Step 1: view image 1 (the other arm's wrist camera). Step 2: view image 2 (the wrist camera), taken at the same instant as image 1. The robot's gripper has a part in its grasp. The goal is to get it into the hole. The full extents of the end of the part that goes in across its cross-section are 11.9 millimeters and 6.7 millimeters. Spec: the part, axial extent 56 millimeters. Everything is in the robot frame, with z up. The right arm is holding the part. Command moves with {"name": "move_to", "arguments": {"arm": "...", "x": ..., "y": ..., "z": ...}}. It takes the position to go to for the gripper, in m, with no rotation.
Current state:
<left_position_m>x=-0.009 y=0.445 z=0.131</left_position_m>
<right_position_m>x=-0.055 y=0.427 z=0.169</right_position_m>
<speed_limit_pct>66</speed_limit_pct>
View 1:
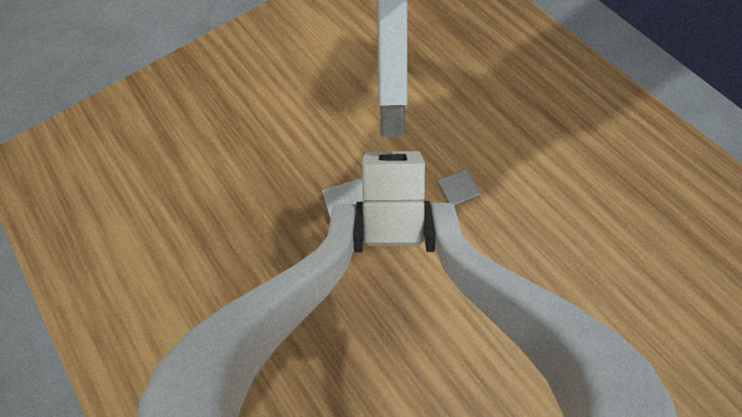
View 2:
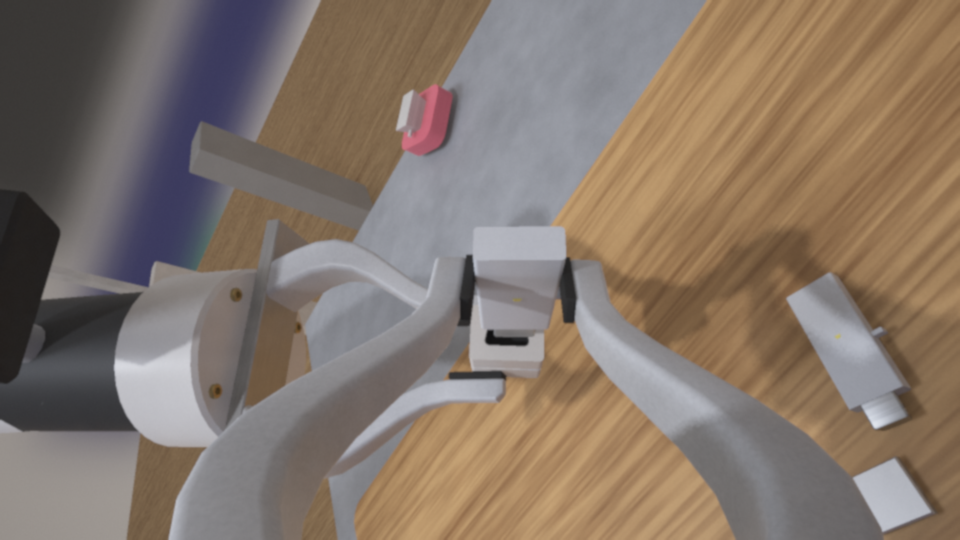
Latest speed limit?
66%
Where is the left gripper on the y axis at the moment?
0.445 m
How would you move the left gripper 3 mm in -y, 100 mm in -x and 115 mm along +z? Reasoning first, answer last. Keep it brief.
Now at x=-0.009 y=0.445 z=0.131
Move by x=-0.100 y=-0.003 z=0.115
x: -0.009 - 0.100 = -0.109
y: 0.445 - 0.003 = 0.442
z: 0.131 + 0.115 = 0.246
Answer: {"name": "move_to", "arguments": {"arm": "left", "x": -0.109, "y": 0.442, "z": 0.246}}
